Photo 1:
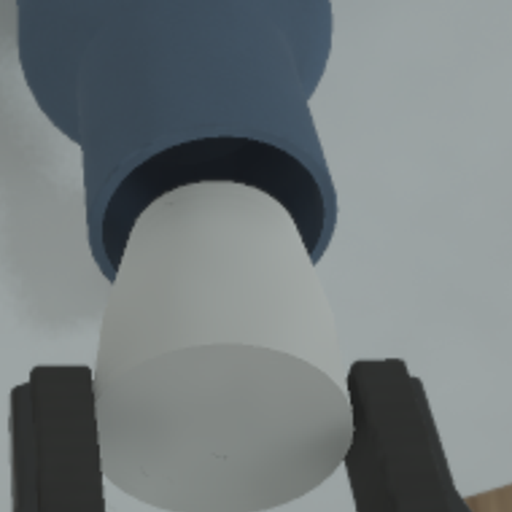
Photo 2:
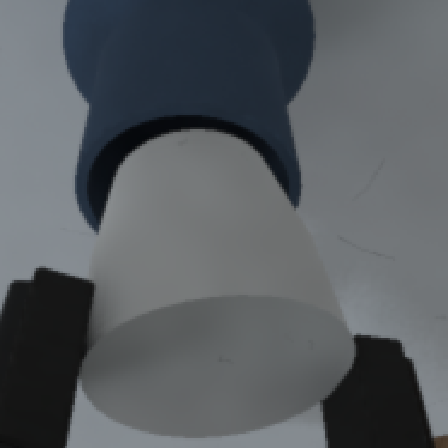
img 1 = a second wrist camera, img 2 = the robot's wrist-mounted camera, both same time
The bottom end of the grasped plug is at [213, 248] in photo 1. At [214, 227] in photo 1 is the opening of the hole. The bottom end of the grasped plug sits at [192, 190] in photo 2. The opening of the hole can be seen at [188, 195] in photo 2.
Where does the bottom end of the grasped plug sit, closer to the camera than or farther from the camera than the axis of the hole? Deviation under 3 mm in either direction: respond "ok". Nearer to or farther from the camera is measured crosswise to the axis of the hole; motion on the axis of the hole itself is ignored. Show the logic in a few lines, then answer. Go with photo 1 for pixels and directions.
Photo 1: leading end at [213, 248], hole at [214, 227]
Photo 2: leading end at [192, 190], hole at [188, 195]
Let g be the gap along the axis, d the offset away from photo 1's camera, and s the offset to the right in photo 1
s ≈ -0.5 mm
In photo 1 it looks 2.7 mm out along the axis: 0.66 g + 0.75 d = 2.7
In photo 2 it looks -0.8 mm out along the axis: 0.66 g - 0.75 d - 0.02 s = -0.8
Solving: g = 1.4 mm, d = 2.3 mm
Answer: ok
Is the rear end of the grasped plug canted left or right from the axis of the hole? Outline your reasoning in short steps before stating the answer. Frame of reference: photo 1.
Leading end at [213, 248]
30 mm back along its center line: [220, 419]
If it were straight, that would be at [243, 419]
The difference has a component of 22.7 px left
At about 8.56 px/mm, that's 22.7 / 8.56 = 2.7 mm
Its rear end leans asin(2.7 / 30) = 5° that way, so its leading end points right
Answer: left
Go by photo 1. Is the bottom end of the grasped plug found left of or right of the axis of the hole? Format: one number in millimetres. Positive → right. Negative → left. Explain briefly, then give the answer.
Leading end at [213, 248], hole at [214, 227]
Gap along the axis ≈ 1.5 mm
Pushed straight in, it lands at [212, 240]
Its miss has a component of 3.9 px left
Scale that way ≈ 7.43 px/mm
Offset = 3.9 / 7.43 = 0.5 mm
Answer: -0.5
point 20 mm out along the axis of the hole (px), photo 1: [233, 335]
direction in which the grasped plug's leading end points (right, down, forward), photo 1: [0.13, -0.64, 0.76]
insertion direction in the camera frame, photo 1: [0.04, -0.65, 0.76]
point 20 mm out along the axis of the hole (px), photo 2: [188, 295]
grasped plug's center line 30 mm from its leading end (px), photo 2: [216, 358]
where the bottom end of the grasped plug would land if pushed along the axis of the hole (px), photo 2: [191, 183]
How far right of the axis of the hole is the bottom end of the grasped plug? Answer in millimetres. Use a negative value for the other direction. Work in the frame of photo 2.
+0.6
